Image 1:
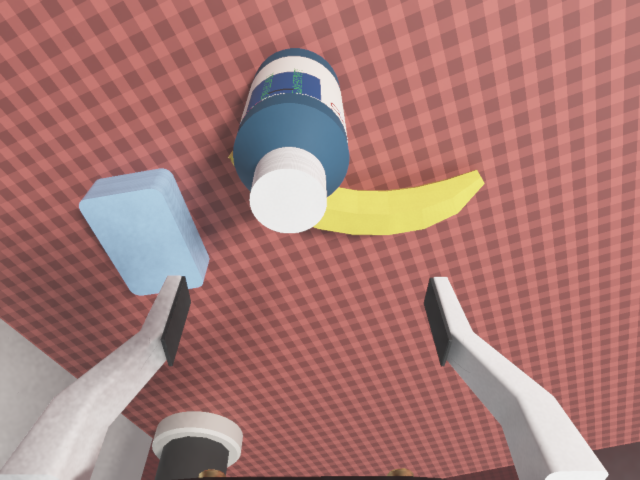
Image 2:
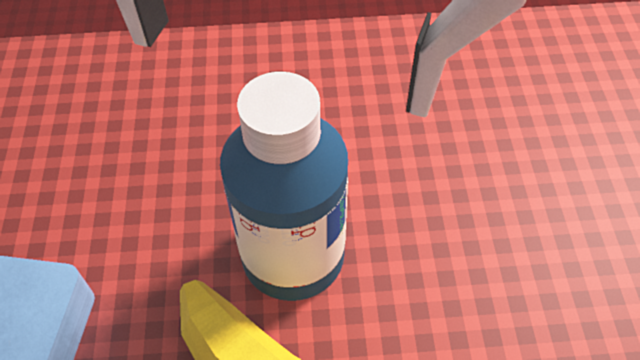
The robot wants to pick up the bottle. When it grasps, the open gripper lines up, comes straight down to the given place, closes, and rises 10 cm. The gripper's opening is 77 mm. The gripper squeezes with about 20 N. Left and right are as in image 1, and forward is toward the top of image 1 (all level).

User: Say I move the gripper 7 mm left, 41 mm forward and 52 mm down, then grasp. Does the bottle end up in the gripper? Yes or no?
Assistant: No

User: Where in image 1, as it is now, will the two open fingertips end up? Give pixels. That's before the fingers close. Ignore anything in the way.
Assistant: (179, 103) and (393, 106)

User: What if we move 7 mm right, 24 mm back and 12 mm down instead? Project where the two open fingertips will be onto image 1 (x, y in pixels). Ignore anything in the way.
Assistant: (224, 311) and (428, 312)

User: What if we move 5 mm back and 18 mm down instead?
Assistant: (201, 263) and (414, 264)

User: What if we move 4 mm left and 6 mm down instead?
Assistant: (181, 276) and (411, 277)

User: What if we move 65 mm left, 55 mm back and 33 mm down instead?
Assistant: (82, 326) and (252, 326)

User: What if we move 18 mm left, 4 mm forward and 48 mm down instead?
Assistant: (168, 196) and (360, 198)

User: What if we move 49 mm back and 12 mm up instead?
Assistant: (205, 408) and (413, 407)

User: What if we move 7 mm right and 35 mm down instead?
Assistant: (226, 225) and (426, 226)

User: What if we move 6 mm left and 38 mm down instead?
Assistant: (194, 220) and (391, 222)
